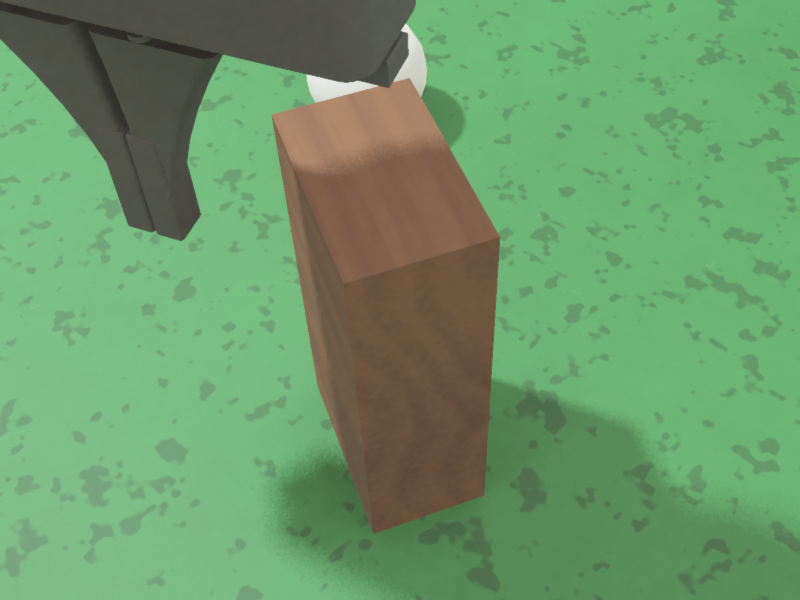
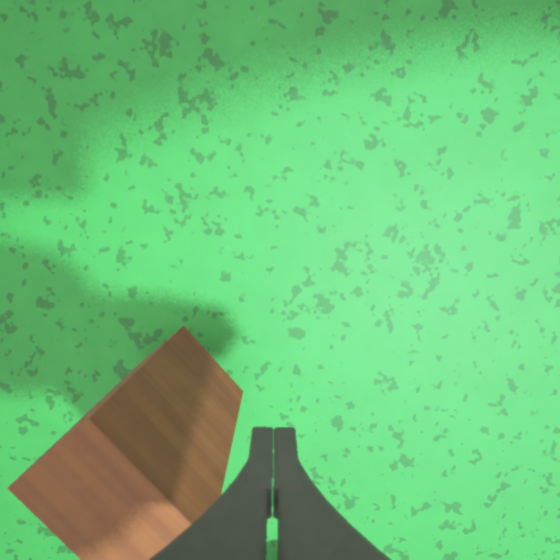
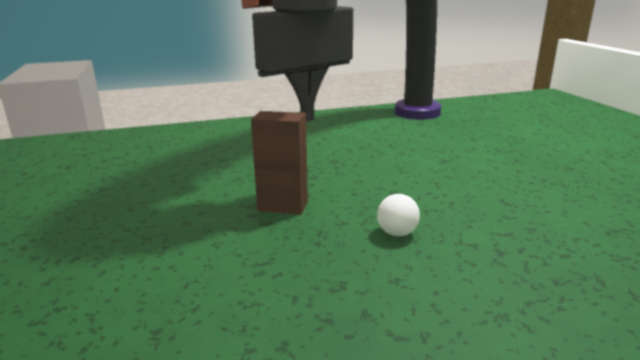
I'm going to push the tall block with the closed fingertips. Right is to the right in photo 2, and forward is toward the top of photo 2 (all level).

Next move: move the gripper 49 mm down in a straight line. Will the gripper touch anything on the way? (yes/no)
yes
